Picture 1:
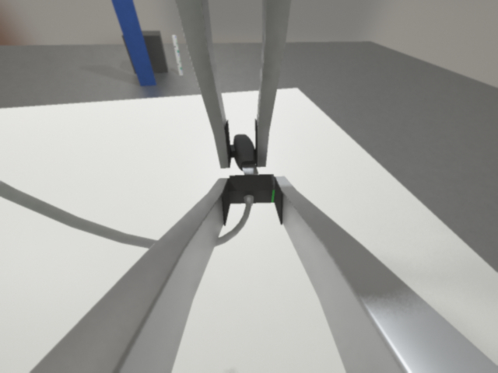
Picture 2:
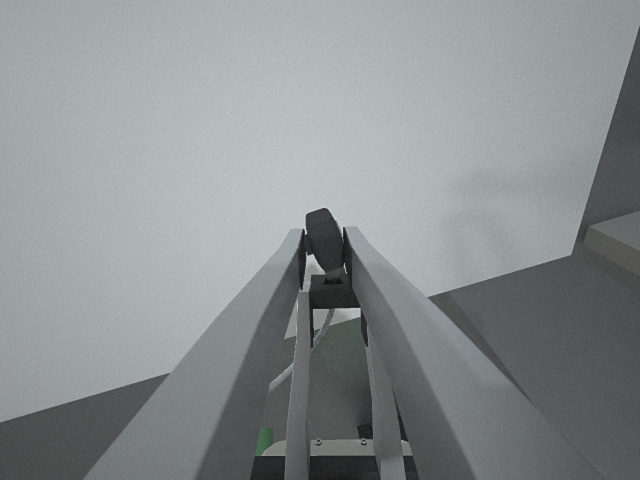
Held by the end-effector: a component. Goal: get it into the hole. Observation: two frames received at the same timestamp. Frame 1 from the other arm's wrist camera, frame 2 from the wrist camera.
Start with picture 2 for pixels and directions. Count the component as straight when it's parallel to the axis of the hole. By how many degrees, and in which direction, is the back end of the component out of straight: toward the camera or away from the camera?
3°, toward the camera
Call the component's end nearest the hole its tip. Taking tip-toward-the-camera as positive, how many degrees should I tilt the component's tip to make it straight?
3 degrees
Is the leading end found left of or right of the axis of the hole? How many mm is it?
right, 2 mm
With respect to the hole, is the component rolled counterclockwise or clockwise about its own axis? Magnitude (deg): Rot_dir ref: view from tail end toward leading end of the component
counterclockwise, 11°
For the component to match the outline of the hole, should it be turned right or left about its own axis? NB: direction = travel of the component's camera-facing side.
left
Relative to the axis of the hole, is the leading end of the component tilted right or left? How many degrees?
right, 12°
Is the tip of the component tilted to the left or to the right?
The tip is tilted to the right.
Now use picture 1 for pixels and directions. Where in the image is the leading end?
(251, 175)
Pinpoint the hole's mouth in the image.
(248, 180)
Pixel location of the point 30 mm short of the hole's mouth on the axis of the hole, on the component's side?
(248, 154)
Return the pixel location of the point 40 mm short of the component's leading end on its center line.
(241, 142)
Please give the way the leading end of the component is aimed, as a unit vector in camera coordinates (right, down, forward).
[0.21, 0.77, -0.60]
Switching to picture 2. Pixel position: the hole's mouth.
(332, 281)
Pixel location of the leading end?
(336, 275)
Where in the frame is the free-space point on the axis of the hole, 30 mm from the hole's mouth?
(332, 242)
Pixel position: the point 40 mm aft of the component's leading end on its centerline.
(320, 223)
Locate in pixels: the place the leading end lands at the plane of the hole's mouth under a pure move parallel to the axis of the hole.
(336, 280)
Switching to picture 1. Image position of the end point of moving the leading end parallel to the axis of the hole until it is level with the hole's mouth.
(251, 180)
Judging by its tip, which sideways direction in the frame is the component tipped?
Right
